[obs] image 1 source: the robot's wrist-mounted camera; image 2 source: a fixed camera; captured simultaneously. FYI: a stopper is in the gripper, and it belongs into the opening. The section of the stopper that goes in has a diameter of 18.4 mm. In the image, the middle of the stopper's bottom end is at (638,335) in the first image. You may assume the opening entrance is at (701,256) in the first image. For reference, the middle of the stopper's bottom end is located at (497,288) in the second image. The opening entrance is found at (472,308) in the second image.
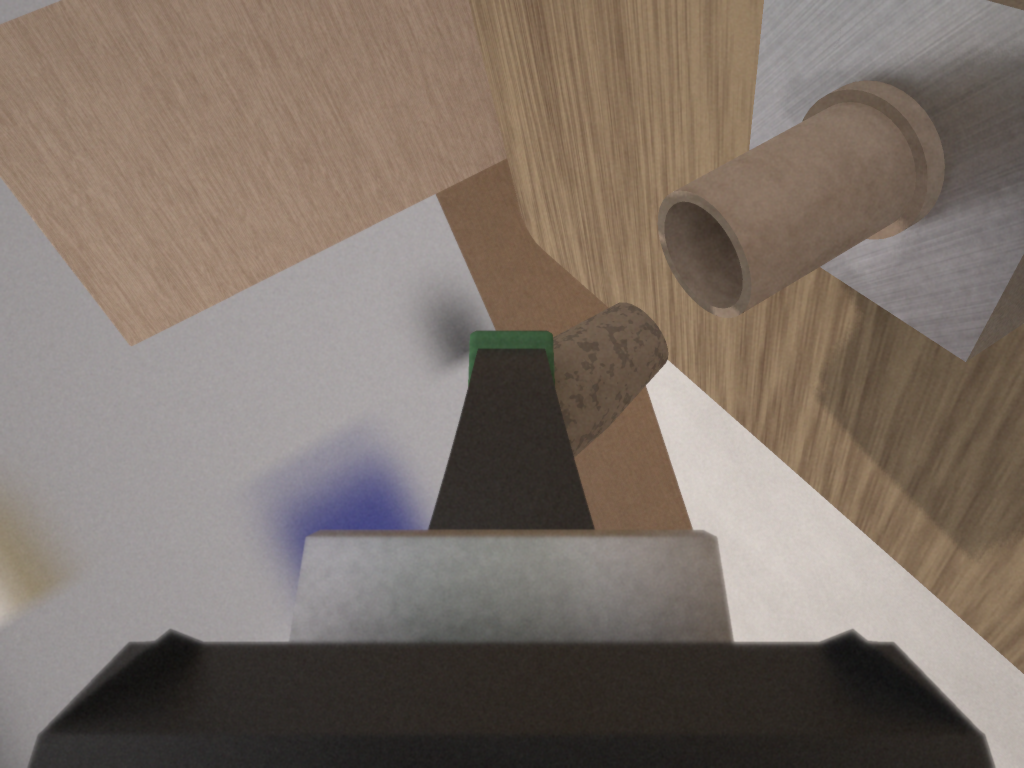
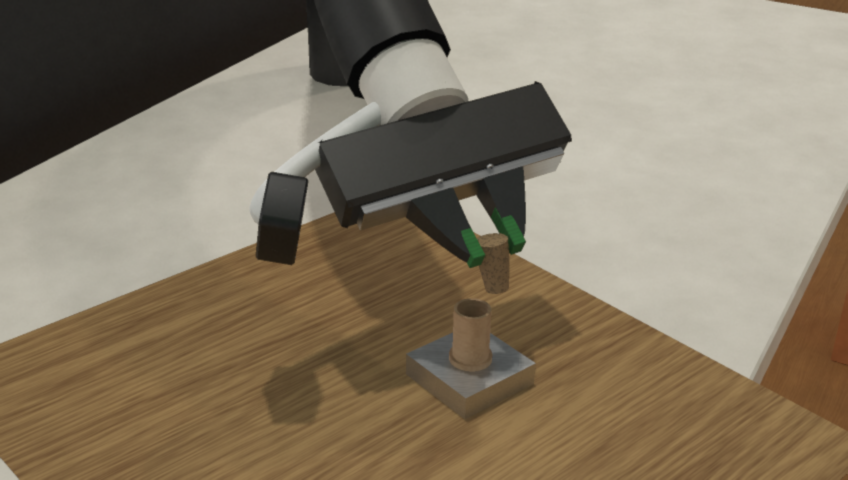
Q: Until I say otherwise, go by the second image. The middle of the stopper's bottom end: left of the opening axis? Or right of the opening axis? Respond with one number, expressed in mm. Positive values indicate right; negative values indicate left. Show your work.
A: Tip at (497,288), opening at (472,308)
Gap along the axis ≈ 10.1 mm
Pushed straight in, it lands at (496,302)
Its miss has a component of 23.5 px right
Scale that way ≈ 1.67 px/mm
Offset = 23.5 / 1.67 = 14.1 mm
=> 14.1
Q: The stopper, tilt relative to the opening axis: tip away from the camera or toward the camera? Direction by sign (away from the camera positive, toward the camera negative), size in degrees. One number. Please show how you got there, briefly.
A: Tip at (497,288)
30 mm back along its center line: (491,243)
If it were straight, that would be at (499,245)
The difference has a component of 2.5 px away from the camera
At about 0.85 px/mm, that's 2.5 / 0.85 = 2.9 mm
Its back end leans asin(2.9 / 30) = 6° that way, so its tip points toward the camera
=> -6
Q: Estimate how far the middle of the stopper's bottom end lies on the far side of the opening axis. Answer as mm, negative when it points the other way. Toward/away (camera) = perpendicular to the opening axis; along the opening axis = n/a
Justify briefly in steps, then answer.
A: The second image: tip at (497,288), opening at (472,308)
The first image: tip at (638,335), opening at (701,256)
Let g be the gap along the axis, d the offset away from the second image's camera, and s the offset to the right in the second image
s ≈ 14.1 mm
In the second image it looks 12.5 mm out along the axis: 0.84 g + 0.55 d - 0.01 s = 12.5
In the first image it looks 6.8 mm across the axis (down is positive): 1.0 d - 0.05 s = 6.8
Solving: g = 10.1 mm, d = 7.5 mm
=> 7.5
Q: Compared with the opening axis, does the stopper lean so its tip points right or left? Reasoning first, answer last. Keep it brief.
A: Tip at (497,288)
30 mm back along its center line: (491,243)
If it were straight, that would be at (499,245)
The difference has a component of 8.1 px left
At about 1.71 px/mm, that's 8.1 / 1.71 = 4.7 mm
Its back end leans asin(4.7 / 30) = 9° that way, so its tip points right
=> Right
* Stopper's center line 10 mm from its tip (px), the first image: (598,366)
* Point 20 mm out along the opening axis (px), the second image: (473,280)
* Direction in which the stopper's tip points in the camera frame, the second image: [0.14, 0.91, 0.39]
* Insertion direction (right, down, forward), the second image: [-0.01, 0.87, 0.50]
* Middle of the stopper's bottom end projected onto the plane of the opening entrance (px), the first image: (683,309)
